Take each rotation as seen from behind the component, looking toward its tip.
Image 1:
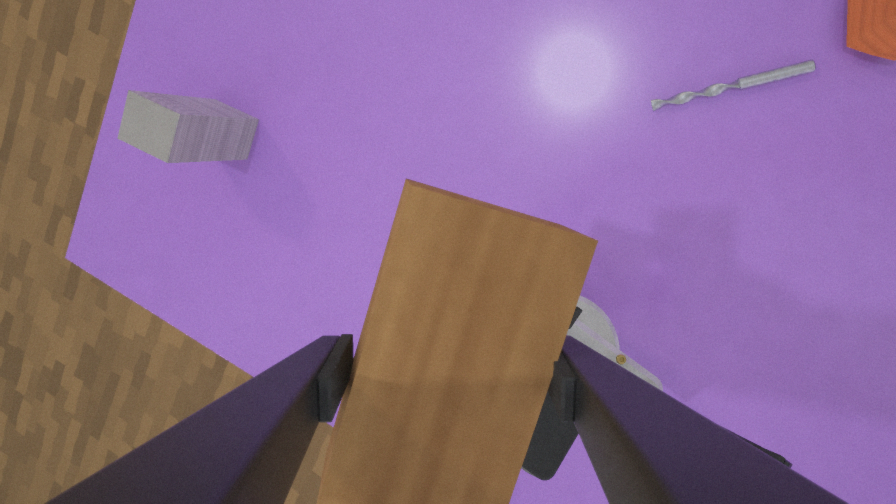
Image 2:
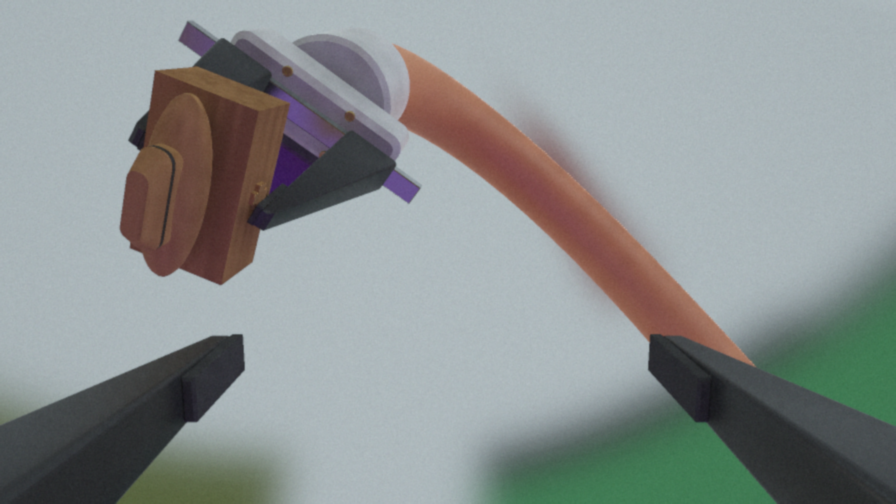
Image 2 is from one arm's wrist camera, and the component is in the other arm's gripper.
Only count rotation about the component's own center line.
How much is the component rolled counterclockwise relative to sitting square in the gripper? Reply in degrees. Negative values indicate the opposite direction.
-17
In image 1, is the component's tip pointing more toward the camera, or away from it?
Away
